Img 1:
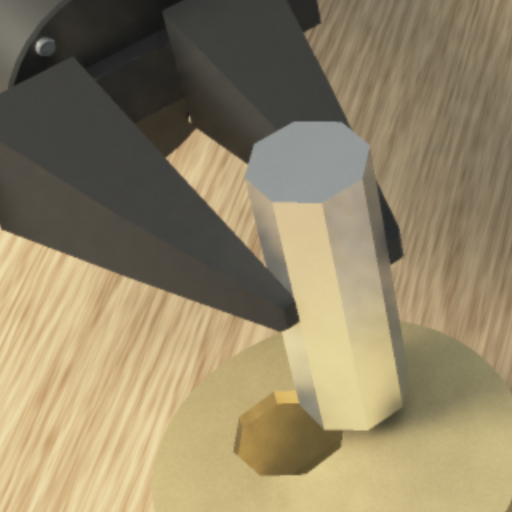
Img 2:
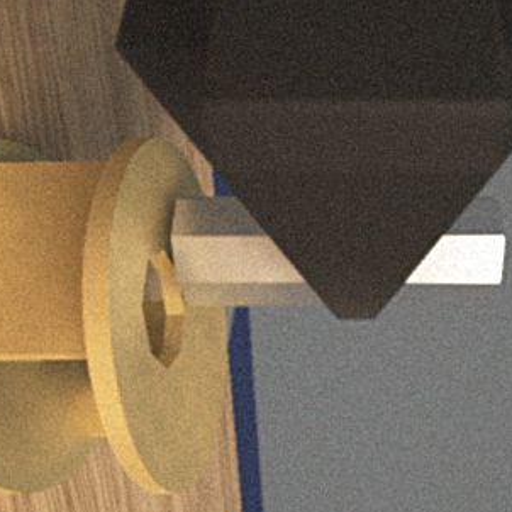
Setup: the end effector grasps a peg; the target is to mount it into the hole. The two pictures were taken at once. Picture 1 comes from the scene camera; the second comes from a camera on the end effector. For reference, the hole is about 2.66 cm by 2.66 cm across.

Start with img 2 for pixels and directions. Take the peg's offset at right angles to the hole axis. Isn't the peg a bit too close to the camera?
No
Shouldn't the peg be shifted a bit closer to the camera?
Yes
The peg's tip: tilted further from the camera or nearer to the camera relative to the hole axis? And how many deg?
nearer, 1 deg
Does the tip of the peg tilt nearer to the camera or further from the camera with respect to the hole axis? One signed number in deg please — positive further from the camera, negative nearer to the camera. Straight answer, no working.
-1
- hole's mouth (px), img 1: (289, 432)
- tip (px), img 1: (354, 388)
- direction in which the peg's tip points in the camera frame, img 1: [0.05, 0.72, 0.69]
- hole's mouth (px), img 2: (165, 310)
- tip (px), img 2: (189, 251)
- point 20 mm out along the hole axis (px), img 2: (247, 309)
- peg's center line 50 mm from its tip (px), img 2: (382, 251)
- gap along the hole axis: 3 mm
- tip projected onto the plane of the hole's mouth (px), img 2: (177, 251)
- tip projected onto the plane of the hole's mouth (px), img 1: (356, 396)
